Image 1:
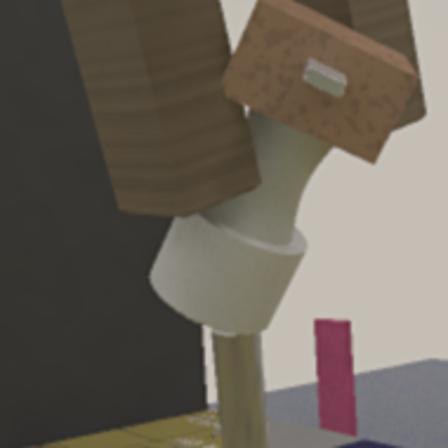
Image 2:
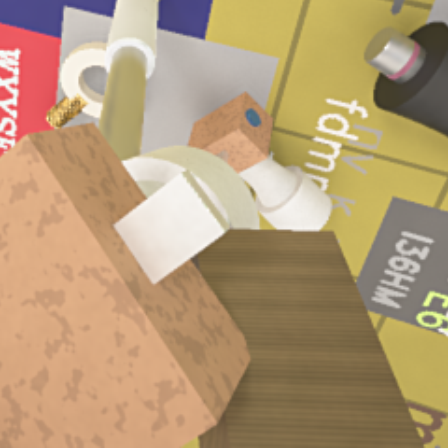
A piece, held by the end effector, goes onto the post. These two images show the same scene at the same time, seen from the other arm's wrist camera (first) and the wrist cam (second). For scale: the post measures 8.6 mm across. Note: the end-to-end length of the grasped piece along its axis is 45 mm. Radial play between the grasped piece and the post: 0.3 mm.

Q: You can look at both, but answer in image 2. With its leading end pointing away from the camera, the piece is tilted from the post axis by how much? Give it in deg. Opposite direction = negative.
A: 22
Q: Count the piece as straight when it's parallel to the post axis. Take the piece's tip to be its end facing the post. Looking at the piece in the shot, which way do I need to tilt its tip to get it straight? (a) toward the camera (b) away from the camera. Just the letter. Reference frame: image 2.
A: a
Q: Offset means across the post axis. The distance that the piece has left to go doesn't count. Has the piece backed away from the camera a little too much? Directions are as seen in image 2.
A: No
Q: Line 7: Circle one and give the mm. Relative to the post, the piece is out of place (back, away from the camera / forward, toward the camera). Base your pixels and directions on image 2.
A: Forward, toward the camera, 8.1 mm
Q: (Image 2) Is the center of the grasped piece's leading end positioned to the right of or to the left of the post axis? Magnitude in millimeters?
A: Right, 10.8 mm
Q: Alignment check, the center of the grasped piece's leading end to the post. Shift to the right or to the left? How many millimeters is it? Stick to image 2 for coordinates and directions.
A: Left, 10.8 mm
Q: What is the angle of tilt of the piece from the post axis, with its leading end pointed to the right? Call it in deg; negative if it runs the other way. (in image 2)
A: 18
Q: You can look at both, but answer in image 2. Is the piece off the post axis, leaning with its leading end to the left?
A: No
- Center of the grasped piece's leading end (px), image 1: (210, 299)
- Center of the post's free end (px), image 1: (235, 325)
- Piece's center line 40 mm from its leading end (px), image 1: (320, 64)
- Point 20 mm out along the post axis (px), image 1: (225, 214)
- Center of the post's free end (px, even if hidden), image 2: (107, 219)
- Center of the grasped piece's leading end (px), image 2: (184, 221)
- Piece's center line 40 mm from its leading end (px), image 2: (52, 315)
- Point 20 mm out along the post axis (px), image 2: (94, 314)
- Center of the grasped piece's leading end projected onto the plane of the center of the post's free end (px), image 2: (183, 179)
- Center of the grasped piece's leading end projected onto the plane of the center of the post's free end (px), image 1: (216, 359)
